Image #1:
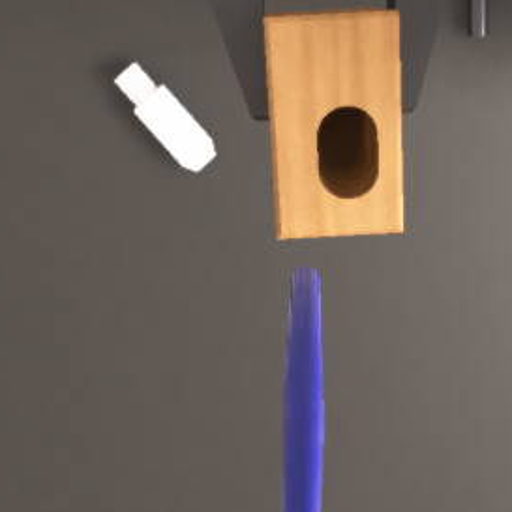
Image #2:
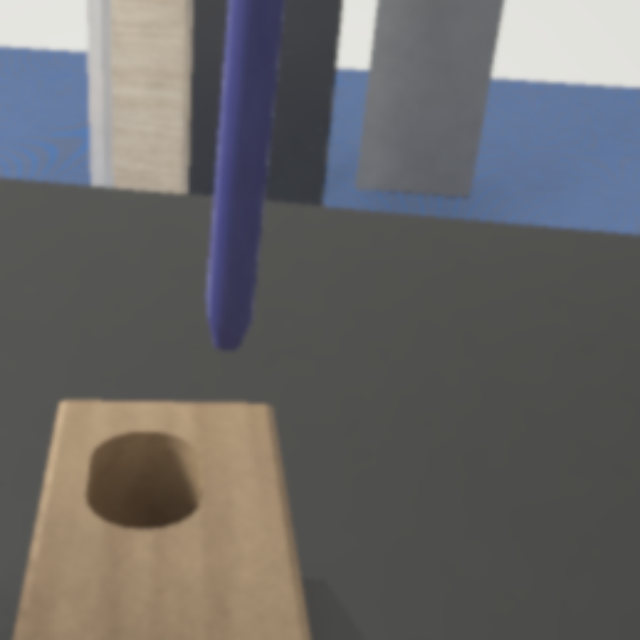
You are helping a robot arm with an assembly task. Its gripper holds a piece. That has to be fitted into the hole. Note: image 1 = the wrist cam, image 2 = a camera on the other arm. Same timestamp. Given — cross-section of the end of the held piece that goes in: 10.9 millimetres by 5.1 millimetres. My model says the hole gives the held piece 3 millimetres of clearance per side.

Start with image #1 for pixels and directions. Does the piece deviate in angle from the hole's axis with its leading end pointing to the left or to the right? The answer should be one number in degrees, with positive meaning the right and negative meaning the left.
2
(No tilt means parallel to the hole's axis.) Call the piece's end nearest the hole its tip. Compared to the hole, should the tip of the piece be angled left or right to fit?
Left.
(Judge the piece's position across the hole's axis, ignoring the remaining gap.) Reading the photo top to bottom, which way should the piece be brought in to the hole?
Toward the top
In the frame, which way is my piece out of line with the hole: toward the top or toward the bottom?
bottom
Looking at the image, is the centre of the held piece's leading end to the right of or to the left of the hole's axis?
left
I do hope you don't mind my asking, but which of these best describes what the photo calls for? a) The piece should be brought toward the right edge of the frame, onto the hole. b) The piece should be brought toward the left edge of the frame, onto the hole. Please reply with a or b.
a
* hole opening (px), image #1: [348, 153]
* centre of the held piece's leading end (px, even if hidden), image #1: [306, 288]
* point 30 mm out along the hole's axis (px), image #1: [361, 183]
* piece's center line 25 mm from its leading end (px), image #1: [305, 332]
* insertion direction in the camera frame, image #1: [-0.03, -0.30, 0.95]
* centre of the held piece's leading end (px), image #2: [226, 338]
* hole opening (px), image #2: [144, 476]
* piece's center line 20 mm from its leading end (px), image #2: [241, 170]
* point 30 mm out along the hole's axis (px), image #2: [146, 175]
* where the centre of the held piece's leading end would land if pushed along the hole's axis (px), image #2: [225, 362]
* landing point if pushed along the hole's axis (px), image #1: [306, 283]
